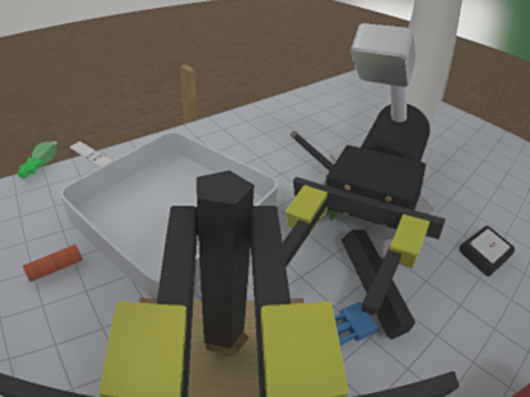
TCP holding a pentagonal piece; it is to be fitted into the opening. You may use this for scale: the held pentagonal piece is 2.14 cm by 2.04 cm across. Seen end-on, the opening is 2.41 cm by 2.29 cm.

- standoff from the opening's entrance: 11.8 mm
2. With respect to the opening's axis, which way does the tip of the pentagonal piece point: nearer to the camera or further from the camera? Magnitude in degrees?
nearer, 5.6°
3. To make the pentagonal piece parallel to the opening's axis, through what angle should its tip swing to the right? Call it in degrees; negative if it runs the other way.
+0.3
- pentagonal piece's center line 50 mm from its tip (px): (222, 268)
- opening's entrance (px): (225, 338)
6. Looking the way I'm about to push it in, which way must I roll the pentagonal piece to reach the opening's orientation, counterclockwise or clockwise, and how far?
Clockwise, 4.5°.
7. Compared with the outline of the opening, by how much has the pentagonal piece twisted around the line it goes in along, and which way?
Anticlockwise, 4.5°.
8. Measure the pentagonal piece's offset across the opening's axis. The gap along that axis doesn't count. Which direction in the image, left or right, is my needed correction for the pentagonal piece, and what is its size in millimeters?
Right, 1.9 mm
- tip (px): (221, 331)
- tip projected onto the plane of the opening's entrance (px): (221, 341)
